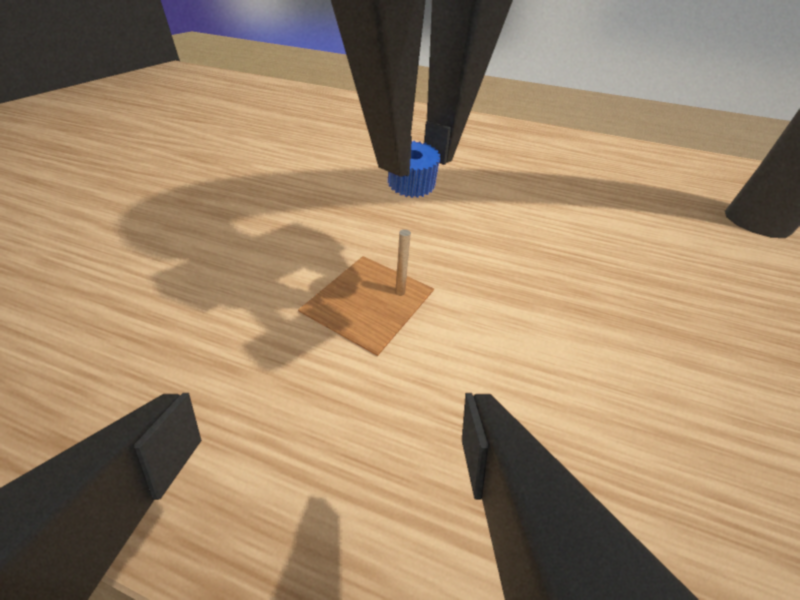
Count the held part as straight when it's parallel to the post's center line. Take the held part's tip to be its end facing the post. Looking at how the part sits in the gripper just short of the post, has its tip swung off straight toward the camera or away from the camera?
Its tip has swung 9° away from the camera.
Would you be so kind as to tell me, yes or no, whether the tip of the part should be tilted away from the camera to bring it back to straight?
No
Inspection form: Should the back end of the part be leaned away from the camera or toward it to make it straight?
The back end should be leaned 9° away from the camera.
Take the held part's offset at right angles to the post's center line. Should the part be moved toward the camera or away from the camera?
away from the camera
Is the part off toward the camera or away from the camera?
toward the camera
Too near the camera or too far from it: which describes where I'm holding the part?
Too near the camera.
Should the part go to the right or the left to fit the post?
It should go to the left.
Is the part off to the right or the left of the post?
It's off to the right.
